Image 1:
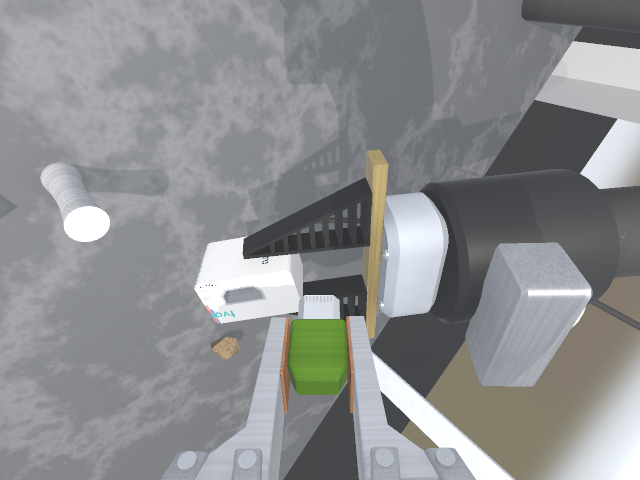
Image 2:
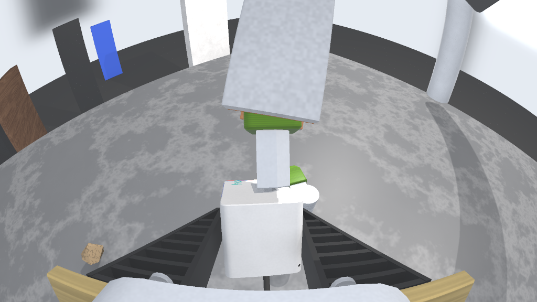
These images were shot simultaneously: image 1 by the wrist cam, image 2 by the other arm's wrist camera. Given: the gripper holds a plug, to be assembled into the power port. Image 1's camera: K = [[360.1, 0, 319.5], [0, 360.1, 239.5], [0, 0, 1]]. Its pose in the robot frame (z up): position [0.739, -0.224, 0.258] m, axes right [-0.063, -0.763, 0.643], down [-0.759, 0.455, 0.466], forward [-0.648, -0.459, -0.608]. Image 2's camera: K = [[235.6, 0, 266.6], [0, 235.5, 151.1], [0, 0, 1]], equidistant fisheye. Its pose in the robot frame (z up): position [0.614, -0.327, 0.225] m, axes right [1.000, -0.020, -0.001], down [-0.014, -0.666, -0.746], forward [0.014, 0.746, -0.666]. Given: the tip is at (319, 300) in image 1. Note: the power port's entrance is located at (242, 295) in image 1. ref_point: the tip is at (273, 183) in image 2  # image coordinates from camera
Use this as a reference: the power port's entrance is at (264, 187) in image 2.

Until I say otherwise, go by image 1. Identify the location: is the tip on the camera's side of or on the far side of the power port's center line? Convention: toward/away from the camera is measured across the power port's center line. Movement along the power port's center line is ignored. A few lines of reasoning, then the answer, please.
Image 1: tip at (319, 300), power port at (242, 295)
Image 2: tip at (273, 183), power port at (264, 187)
Let g be the gap along the axis, d the offset away from image 1's camera, and s the offset to the right in image 1
s ≈ 34.3 mm
In image 1 it looks -1.8 mm out along the axis: 0.76 g + 0.64 d - 0.09 s = -1.8
In image 2 it looks 2.7 mm across the axis (right is positive): -0.98 d - 0.18 s = 2.7
Solving: g = 9.3 mm, d = -9.1 mm
So: Camera's side

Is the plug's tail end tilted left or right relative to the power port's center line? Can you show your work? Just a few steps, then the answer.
Tip at (319, 300)
30 mm back along its center line: (317, 364)
If it were straight, that would be at (321, 363)
The difference has a component of 3.8 px left
At about 2.67 px/mm, that's 3.8 / 2.67 = 1.4 mm
Its tail end leans asin(1.4 / 30) = 3° that way, so its tip points right
So: Left

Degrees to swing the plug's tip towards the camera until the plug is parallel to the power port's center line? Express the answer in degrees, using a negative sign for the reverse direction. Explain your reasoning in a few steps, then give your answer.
Tip at (319, 300)
30 mm back along its center line: (317, 364)
If it were straight, that would be at (321, 363)
The difference has a component of 0.8 px away from the camera
At about 1.48 px/mm, that's 0.8 / 1.48 = 0.5 mm
Its tail end leans asin(0.5 / 30) = 1° that way, so its tip points towards the camera
So: -1

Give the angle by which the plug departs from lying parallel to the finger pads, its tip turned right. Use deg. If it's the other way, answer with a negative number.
1

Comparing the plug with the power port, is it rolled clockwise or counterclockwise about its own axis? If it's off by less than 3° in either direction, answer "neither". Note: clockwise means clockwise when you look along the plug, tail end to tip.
Clockwise

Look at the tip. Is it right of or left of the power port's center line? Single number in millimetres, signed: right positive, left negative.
34.3
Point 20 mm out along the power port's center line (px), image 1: (236, 331)
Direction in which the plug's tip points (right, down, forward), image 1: [0.01, -0.66, 0.75]
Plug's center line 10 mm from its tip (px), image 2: (273, 147)
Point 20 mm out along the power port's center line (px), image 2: (263, 141)
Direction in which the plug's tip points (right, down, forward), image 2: [0.02, 1.00, 0.01]
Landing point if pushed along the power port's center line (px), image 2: (274, 212)
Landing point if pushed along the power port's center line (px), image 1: (318, 285)

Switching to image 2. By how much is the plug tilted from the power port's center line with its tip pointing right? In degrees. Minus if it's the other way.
1

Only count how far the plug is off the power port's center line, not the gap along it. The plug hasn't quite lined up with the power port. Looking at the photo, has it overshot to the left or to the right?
It has overshot to the right.

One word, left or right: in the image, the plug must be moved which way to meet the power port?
left
